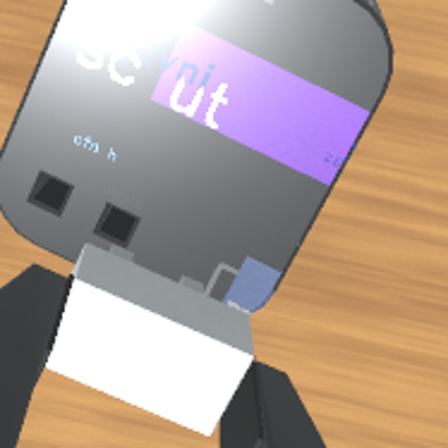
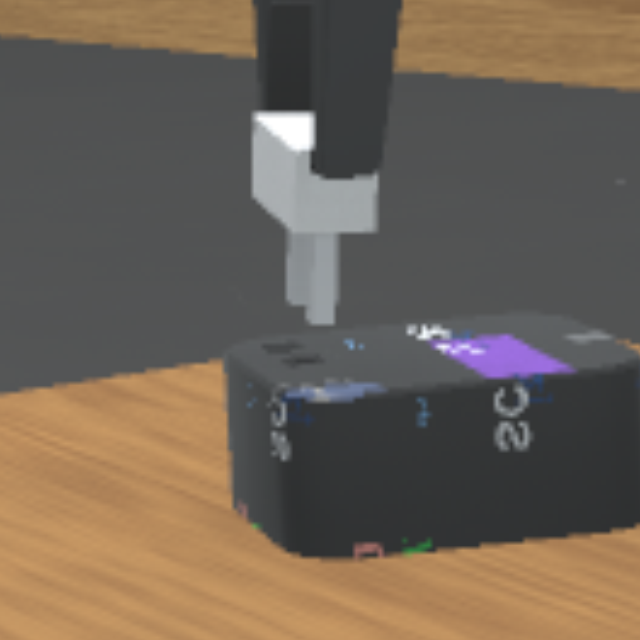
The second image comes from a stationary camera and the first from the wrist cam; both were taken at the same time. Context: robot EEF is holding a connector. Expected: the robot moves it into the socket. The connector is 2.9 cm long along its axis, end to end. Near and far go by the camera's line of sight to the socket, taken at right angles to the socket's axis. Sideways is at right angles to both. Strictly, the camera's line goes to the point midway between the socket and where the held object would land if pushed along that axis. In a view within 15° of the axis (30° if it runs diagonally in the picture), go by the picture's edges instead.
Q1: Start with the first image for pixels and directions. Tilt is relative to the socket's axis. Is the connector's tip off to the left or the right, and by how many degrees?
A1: The left, 6°
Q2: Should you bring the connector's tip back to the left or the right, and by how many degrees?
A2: The right, 6°
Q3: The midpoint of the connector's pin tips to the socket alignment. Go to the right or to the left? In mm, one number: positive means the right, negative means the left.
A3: -15
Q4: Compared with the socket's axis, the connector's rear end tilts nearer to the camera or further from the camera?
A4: nearer
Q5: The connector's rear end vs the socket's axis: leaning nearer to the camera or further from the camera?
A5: nearer
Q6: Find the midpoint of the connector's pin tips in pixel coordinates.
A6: (153, 273)
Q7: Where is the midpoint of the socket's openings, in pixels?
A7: (83, 209)
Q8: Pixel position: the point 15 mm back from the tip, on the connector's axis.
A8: (149, 314)
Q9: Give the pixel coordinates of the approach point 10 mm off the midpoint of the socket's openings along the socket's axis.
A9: (69, 231)
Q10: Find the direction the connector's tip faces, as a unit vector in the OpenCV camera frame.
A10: [0.00, -0.30, 0.95]
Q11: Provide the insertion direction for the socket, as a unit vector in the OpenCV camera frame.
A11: [0.12, -0.31, 0.94]
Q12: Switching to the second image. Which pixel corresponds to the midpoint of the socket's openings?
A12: (292, 353)
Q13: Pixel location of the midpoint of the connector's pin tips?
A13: (310, 311)
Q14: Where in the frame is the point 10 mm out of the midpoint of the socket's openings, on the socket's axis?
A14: (289, 292)
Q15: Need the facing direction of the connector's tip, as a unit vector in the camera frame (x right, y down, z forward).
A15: [-0.01, 0.99, 0.15]
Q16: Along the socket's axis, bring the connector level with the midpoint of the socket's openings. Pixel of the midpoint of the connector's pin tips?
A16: (313, 370)
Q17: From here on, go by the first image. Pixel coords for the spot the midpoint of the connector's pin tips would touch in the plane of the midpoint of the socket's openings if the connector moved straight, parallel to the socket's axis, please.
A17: (162, 251)
